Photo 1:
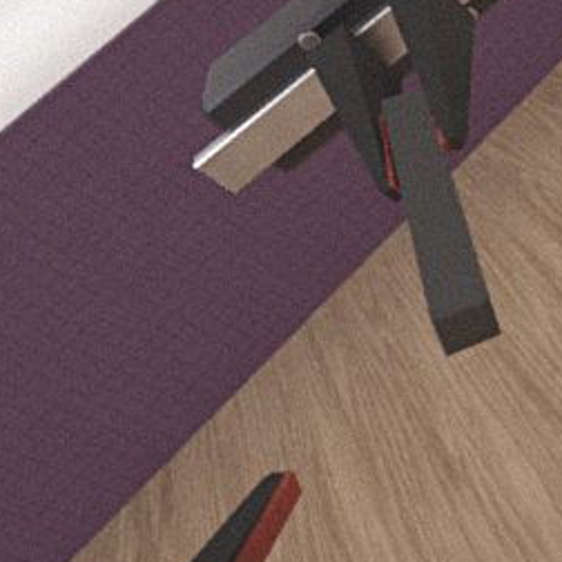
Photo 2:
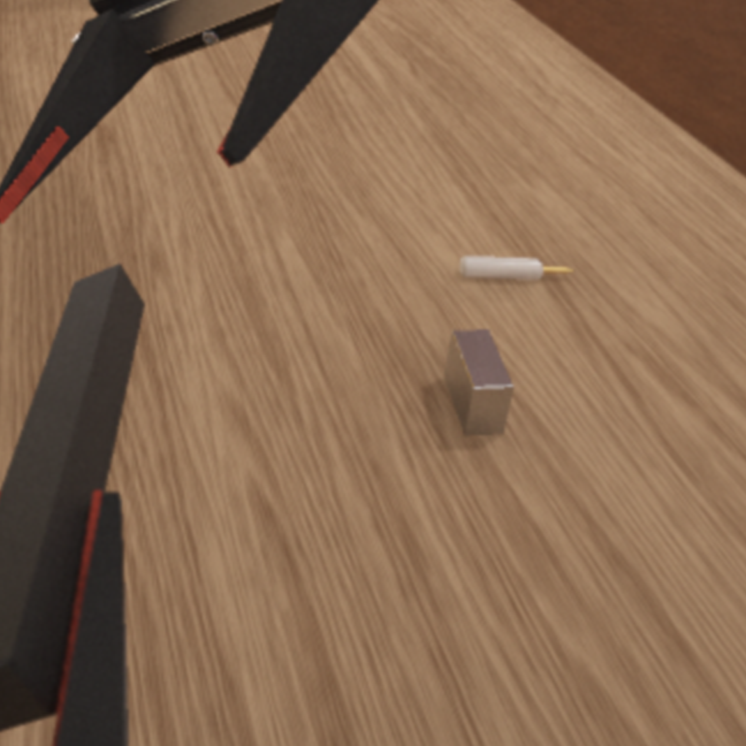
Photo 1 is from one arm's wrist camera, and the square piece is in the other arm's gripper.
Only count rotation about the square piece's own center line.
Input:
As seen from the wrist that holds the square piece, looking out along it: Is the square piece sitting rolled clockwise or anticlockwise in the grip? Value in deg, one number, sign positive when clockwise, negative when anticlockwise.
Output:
-26
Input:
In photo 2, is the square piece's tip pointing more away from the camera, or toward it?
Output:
away
